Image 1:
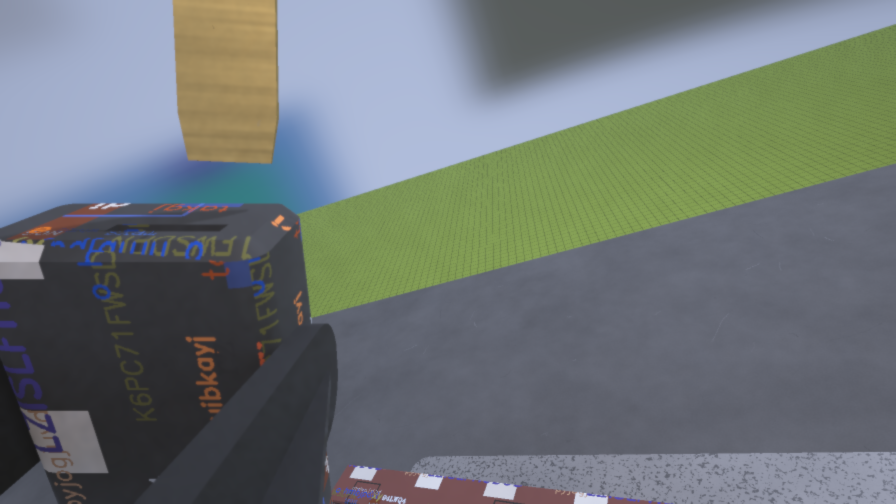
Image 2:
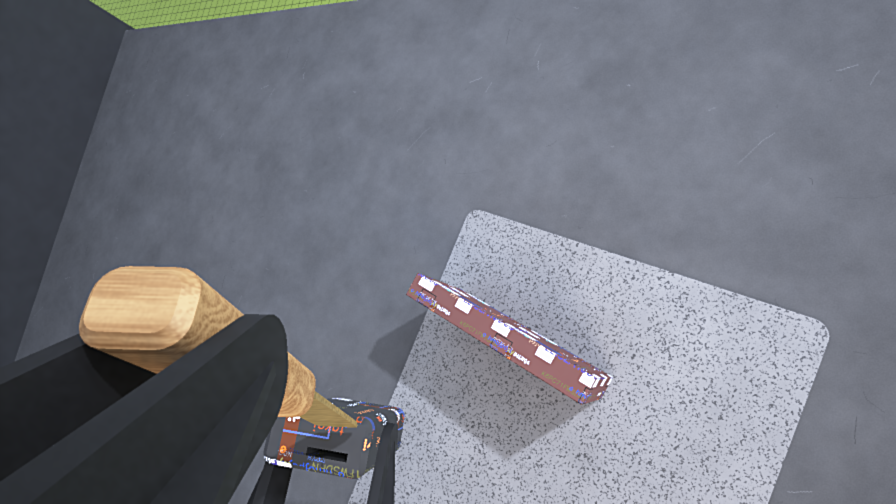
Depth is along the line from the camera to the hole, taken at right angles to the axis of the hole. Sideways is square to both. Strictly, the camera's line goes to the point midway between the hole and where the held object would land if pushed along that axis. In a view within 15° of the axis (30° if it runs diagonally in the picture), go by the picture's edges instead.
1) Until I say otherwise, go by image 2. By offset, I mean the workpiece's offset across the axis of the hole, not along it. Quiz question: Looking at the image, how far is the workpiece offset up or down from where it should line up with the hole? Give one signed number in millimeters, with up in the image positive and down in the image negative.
+8.8 mm

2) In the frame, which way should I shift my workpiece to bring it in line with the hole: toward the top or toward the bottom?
bottom

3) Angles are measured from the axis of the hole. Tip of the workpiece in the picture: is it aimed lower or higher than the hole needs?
lower

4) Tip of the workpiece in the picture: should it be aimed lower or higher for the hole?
higher

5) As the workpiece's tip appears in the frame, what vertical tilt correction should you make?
Tip tilted up

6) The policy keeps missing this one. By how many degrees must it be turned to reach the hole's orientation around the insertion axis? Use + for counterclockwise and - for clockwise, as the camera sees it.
-7°

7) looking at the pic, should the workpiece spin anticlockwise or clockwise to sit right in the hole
clockwise

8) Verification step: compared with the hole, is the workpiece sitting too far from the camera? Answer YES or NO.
NO

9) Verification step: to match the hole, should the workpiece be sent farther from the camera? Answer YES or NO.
YES

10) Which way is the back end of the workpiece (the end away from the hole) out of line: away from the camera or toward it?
Toward it

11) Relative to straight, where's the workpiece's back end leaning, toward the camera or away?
It's leaning toward the camera.

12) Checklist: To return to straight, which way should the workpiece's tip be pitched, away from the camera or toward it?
The tip should be pitched 8° toward the camera.
